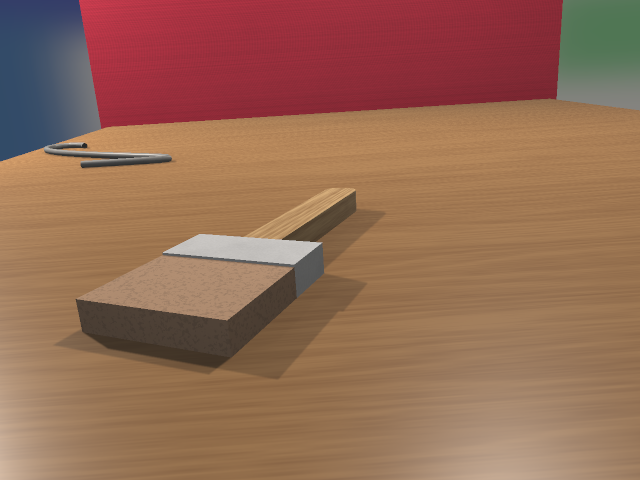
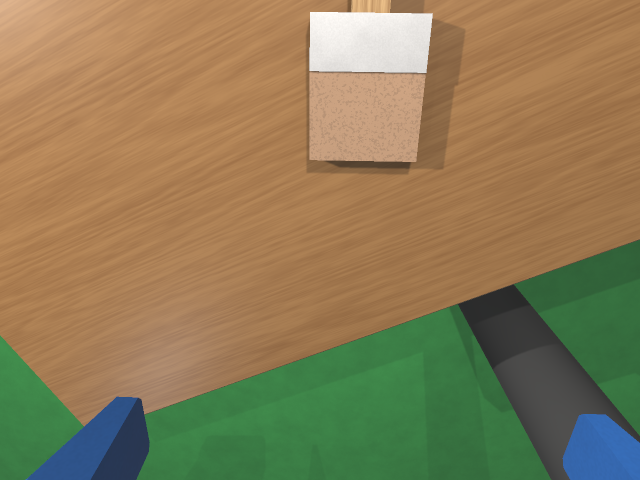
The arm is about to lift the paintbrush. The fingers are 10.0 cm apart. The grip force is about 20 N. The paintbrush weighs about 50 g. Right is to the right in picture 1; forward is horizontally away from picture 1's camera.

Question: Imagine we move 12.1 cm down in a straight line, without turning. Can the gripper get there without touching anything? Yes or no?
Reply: Yes
